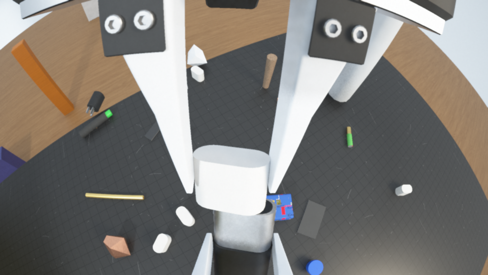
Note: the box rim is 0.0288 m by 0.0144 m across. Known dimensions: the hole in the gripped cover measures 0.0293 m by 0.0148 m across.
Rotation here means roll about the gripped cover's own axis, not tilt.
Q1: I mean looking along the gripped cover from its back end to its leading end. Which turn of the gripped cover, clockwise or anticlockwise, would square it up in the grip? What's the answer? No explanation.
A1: anticlockwise
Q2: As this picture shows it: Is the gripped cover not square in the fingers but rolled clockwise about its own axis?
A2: yes
